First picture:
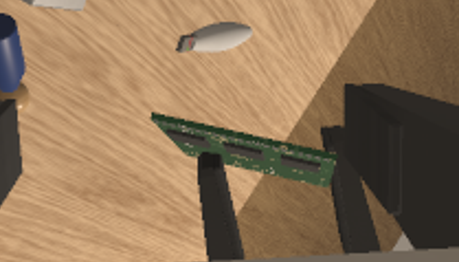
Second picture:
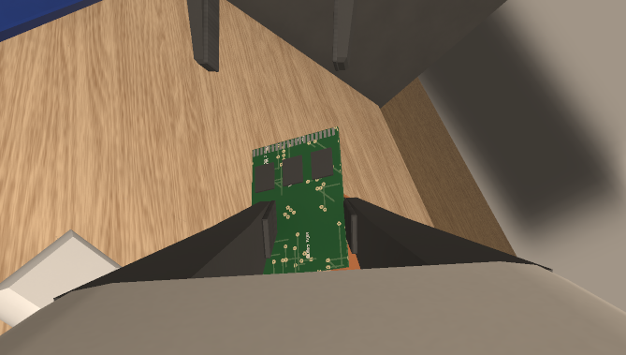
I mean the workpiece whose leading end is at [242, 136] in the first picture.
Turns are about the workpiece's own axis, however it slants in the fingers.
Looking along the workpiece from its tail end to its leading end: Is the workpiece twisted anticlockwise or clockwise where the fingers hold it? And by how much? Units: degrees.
24° anticlockwise

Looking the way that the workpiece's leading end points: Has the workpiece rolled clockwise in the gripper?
no
